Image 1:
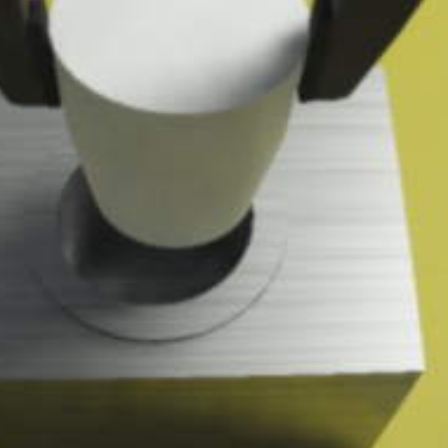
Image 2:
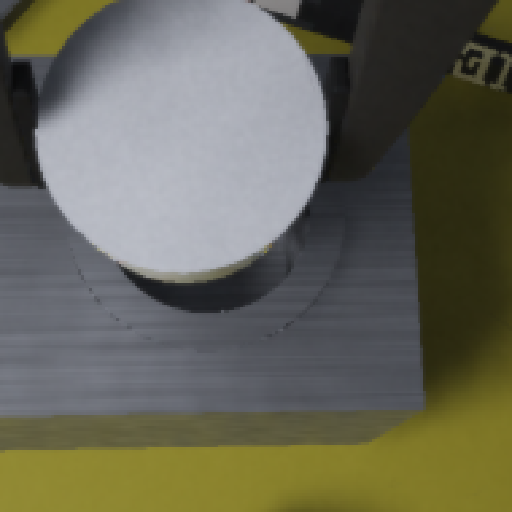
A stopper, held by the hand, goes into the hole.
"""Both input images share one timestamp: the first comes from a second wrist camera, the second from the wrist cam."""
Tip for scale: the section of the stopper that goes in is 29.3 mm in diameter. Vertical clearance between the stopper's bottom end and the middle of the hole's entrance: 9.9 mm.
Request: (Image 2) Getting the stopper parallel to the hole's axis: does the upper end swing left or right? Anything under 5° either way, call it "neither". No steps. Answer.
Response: neither

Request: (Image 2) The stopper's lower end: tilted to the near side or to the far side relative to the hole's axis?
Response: Far side

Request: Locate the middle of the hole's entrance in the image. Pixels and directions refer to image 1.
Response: (155, 214)

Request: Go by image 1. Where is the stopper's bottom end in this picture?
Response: (173, 180)

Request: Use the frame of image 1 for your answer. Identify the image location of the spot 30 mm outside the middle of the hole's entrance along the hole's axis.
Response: (150, 100)

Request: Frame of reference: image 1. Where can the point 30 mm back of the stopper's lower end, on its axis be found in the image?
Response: (180, 25)

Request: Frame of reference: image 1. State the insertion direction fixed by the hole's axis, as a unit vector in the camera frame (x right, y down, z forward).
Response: [-0.03, 0.44, 0.90]

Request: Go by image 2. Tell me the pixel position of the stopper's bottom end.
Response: (186, 189)

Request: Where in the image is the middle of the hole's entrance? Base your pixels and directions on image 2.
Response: (206, 212)

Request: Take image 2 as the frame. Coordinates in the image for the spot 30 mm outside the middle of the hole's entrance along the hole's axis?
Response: (213, 130)

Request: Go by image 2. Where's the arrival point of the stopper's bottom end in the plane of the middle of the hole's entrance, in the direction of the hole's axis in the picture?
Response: (186, 212)

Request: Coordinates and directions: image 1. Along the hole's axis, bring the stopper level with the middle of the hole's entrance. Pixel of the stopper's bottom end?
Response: (174, 213)
